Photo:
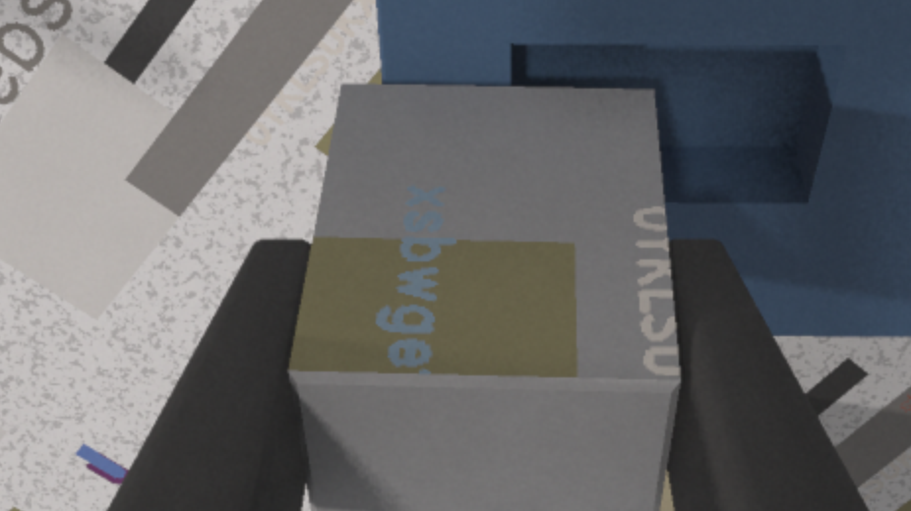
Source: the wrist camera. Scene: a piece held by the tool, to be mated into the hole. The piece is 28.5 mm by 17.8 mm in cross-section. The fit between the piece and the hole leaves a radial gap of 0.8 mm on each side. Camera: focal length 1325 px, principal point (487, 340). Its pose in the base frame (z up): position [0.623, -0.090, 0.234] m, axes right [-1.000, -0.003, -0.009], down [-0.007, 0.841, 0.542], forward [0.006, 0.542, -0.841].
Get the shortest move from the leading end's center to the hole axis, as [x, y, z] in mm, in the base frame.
[-16.2, -3.1, 0.9]
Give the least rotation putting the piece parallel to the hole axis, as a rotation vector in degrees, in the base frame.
[-3, -1, 0]
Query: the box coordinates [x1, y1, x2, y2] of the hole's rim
[508, 43, 847, 203]
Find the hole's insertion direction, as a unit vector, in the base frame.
[0.00, -0.28, -0.96]
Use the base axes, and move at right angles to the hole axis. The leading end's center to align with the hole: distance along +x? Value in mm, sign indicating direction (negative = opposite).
-16.2
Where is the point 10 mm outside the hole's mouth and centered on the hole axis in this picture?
(676, 200)
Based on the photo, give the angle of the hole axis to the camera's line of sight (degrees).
41
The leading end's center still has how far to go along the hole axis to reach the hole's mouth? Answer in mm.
0.9 mm
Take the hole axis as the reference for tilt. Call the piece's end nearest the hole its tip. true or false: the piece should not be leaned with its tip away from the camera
true
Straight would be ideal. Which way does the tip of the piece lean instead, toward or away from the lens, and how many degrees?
Away from the lens, 3°
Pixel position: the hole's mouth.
(667, 128)
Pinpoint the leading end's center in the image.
(496, 158)
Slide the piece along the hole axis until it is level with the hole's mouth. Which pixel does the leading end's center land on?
(496, 152)
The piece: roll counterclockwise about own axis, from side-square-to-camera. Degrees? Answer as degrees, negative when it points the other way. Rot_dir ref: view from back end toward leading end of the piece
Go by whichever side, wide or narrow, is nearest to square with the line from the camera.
2
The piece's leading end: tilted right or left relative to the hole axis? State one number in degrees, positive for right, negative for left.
1
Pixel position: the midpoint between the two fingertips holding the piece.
(487, 302)
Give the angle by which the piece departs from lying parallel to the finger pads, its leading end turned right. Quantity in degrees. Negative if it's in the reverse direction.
2
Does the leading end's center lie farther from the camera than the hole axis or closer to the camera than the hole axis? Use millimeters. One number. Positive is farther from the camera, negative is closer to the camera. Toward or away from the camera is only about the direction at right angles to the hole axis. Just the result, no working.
1.6
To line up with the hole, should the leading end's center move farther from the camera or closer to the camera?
Closer
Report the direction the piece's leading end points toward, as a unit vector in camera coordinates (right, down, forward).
[0.03, -0.72, 0.69]
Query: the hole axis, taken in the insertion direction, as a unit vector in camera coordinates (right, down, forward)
[0.01, -0.76, 0.65]
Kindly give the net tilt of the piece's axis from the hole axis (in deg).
3
